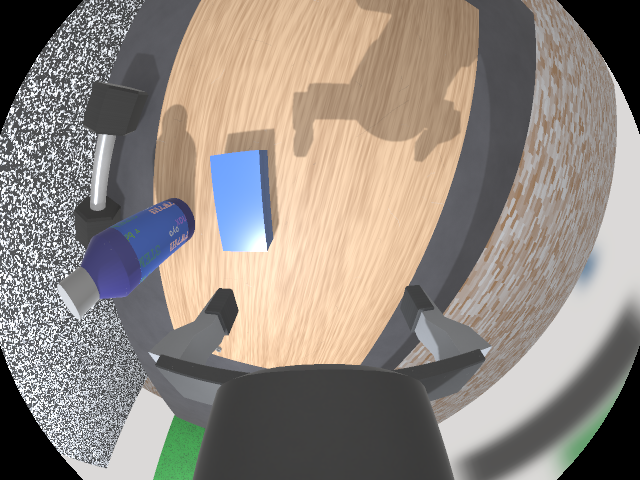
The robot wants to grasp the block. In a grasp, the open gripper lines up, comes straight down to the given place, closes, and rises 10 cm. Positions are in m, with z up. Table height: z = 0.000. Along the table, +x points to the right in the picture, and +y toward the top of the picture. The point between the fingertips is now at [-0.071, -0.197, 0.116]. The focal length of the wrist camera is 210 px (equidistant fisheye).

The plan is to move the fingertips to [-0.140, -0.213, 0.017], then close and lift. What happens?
It's held firmly, and lifts cleanly.

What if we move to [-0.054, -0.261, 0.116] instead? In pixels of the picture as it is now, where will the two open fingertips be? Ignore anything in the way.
[281, 367] and [402, 360]

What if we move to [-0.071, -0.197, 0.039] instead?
[266, 240] and [370, 239]

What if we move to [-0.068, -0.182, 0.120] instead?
[231, 281] and [415, 277]

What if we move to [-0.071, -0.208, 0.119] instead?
[239, 317] and [399, 315]
